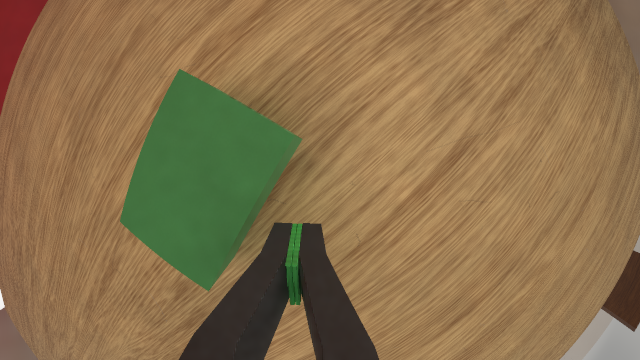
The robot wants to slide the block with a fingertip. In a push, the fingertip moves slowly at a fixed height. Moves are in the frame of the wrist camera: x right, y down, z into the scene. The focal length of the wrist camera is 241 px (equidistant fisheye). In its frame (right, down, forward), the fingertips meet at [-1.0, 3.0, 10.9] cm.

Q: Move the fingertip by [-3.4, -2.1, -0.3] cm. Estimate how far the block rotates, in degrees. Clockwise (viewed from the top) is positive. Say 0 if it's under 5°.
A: 0
